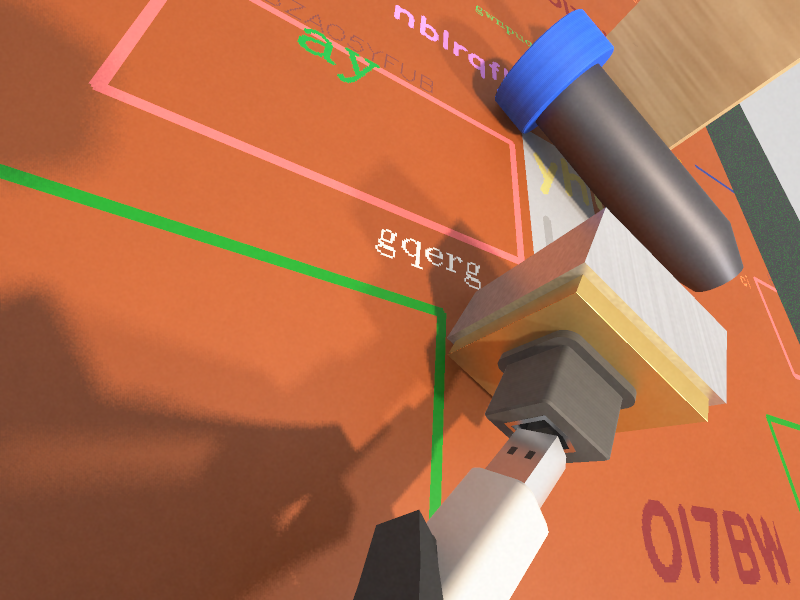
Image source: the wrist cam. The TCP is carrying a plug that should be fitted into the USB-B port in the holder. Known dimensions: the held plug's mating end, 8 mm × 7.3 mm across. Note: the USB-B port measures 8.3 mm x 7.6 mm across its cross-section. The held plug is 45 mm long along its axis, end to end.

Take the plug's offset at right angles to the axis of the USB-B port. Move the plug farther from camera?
No

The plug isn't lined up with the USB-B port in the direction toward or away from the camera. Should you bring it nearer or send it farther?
Nearer

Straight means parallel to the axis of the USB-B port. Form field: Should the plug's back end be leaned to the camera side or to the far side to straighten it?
The back end should be leaned 8° to the far side.

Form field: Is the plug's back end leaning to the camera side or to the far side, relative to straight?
The back end leans 8° to the camera side.

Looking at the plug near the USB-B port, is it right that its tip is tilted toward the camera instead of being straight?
No

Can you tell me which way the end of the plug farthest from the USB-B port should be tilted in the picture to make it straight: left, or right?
Right

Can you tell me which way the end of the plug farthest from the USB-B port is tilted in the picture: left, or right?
Left

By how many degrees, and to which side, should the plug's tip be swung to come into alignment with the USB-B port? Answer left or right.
13 degrees, left

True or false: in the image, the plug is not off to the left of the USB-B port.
True

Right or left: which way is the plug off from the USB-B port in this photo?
It's off to the right.

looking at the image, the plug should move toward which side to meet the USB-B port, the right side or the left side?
the left side

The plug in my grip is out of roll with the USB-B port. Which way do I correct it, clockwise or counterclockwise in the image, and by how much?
Counterclockwise, by 18°.

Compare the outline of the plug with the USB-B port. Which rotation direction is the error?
Clockwise

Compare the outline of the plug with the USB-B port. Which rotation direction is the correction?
Counterclockwise
